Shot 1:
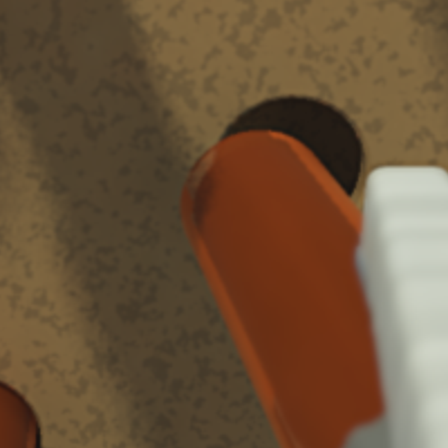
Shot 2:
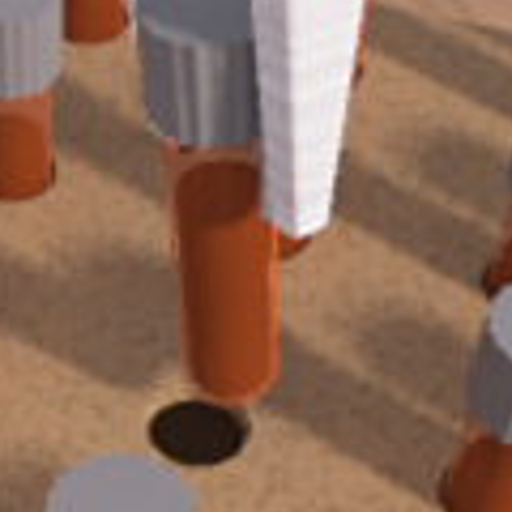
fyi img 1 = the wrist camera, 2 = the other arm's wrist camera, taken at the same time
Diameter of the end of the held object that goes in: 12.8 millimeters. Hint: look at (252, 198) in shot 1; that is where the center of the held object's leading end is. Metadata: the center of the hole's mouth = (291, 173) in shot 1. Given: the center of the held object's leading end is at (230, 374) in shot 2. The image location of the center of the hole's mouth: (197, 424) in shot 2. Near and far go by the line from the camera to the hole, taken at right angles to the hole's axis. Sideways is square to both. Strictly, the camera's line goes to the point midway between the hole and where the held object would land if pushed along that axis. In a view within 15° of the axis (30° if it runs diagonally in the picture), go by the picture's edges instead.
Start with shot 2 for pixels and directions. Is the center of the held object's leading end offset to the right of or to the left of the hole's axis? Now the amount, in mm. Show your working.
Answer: Leading end at (230, 374), hole at (197, 424)
Gap along the axis ≈ 8.1 mm
Pushed straight in, it lands at (225, 413)
Its miss has a component of 26.7 px right
Scale that way ≈ 7.29 px/mm
Offset = 26.7 / 7.29 = 3.7 mm
So: right, 3.7 mm
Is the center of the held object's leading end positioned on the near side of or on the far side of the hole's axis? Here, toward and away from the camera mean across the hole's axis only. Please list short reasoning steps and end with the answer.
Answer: Shot 2: leading end at (230, 374), hole at (197, 424)
Shot 1: leading end at (252, 198), hole at (291, 173)
Let g be the gap along the axis, d the offset away from shot 2's camera, and s the offset to the right in shot 2
s ≈ 3.7 mm
In shot 2 it looks 7.2 mm out along the axis: 0.64 g + 0.77 d - 0.01 s = 7.2
In shot 1 it looks -3.9 mm across the axis (right is positive): -0.91 d - 0.4 s = -3.9
Solving: g = 8.1 mm, d = 2.7 mm
So: far side
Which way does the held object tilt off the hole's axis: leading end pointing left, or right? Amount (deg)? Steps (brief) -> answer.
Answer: Leading end at (230, 374)
50 mm back along its center line: (215, 69)
If it were straight, that would be at (271, 64)
The difference has a component of 55.1 px left
At about 9.35 px/mm, that's 55.1 / 9.35 = 5.9 mm
Its tail end leans asin(5.9 / 50) = 7° that way, so its leading end points right
So: right, 7°
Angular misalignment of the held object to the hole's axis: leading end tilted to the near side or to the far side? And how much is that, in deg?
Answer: far side, 2°
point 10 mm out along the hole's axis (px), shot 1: (308, 207)
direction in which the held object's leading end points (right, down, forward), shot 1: [-0.12, -0.29, 0.95]
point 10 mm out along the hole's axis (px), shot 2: (202, 376)
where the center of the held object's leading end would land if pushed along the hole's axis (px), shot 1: (241, 170)
